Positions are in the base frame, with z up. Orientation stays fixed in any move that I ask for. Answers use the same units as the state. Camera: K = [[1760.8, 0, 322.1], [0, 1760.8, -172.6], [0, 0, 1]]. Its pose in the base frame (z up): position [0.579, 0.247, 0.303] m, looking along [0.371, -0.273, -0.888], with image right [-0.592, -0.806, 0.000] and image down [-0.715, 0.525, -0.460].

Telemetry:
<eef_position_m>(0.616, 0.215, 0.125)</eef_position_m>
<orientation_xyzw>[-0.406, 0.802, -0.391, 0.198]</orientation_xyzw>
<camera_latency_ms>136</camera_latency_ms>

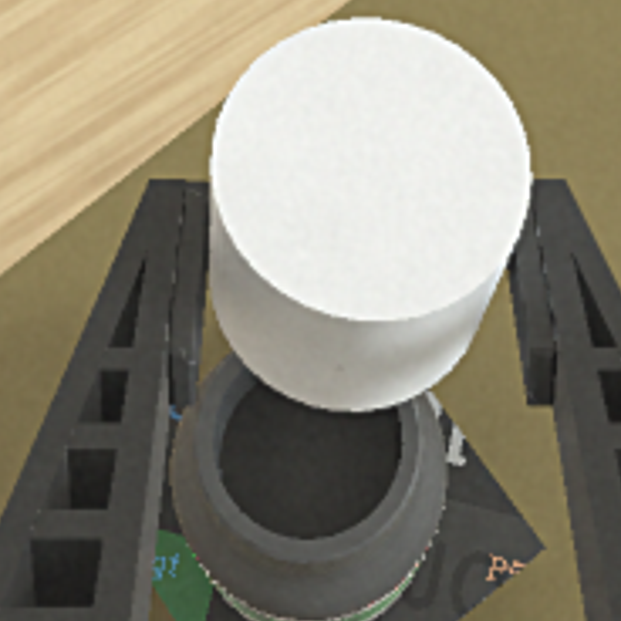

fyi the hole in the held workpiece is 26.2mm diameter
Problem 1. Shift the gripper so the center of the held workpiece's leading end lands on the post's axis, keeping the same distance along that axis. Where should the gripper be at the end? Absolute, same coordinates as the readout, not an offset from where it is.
(0.606, 0.228, 0.125)
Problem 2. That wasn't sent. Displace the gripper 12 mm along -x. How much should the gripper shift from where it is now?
(-0.012, 0.000, 0.000)
